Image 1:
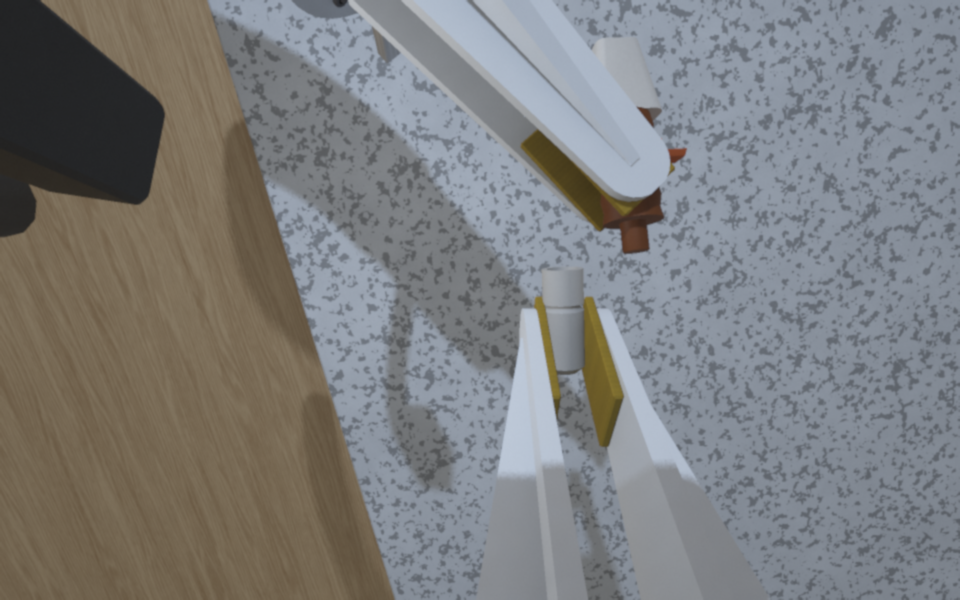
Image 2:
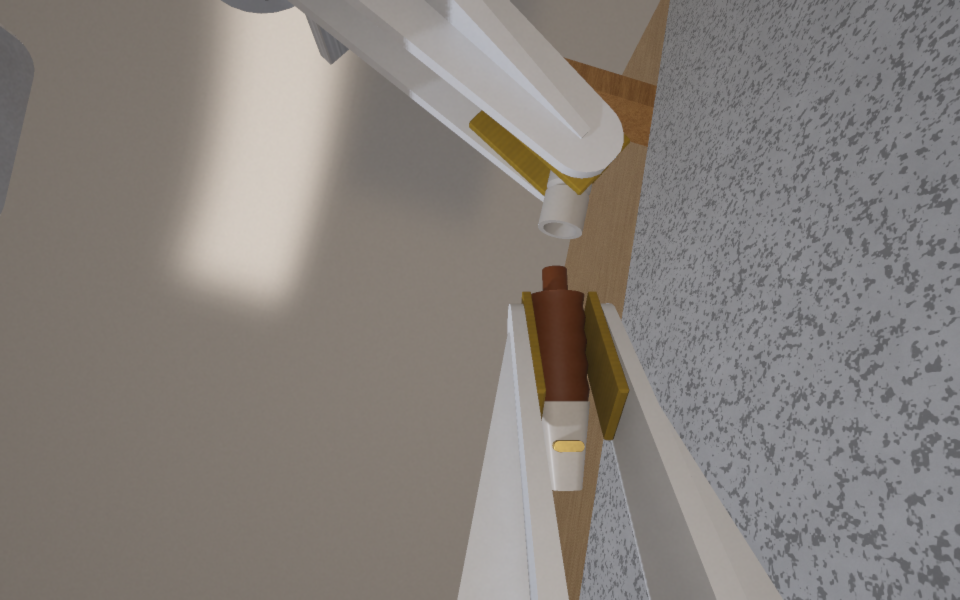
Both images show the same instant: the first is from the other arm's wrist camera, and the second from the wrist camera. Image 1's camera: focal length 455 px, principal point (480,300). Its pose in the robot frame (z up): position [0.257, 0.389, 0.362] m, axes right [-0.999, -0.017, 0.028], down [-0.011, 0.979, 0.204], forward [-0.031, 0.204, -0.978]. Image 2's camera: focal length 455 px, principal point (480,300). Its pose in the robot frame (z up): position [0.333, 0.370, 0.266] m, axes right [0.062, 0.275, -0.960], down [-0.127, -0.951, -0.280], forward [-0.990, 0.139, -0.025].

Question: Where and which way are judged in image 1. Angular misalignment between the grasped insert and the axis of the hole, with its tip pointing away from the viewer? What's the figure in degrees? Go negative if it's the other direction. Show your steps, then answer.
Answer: If it were straight, the grasped insert would be seen about 85° from end-on
It's seen about 98° from end-on
Its rear end leans 98 - 85 = 13° away from the viewer, so its tip points toward the viewer
Answer: -13
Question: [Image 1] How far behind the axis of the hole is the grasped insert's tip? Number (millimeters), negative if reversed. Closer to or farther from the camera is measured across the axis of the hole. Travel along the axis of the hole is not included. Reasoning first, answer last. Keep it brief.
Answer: Image 1: tip at (636,251), hole at (562,268)
Image 2: tip at (554,268), hole at (559,229)
Let g be the gap along the axis, d the offset away from image 1's camera, and s the offset to the right in image 1
s ≈ 18.1 mm
In image 1 it looks 3.7 mm out along the axis: 0.99 g + 0.11 d - 0.01 s = 3.7
In image 2 it looks 0.8 mm across the axis (right is positive): 0.9 d - 0.44 s = 0.8
Solving: g = 2.8 mm, d = 9.7 mm
Answer: 9.7
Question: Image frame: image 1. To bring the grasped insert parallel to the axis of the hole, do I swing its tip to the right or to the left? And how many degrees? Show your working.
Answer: Tip at (636,251)
50 mm back along its center line: (616,65)
If it were straight, that would be at (636,42)
The difference has a component of 18.4 px to the left
At about 4.19 px/mm, that's 18.4 / 4.19 = 4.4 mm
Its rear end leans asin(4.4 / 50) = 5° that way, so its tip points to the right
Answer: 5 degrees left
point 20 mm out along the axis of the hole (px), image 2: (541,313)
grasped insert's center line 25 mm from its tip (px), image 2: (558,361)
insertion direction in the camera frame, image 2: [0.23, -0.95, 0.21]
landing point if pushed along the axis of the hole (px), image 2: (556,259)
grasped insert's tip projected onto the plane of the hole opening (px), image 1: (636,262)
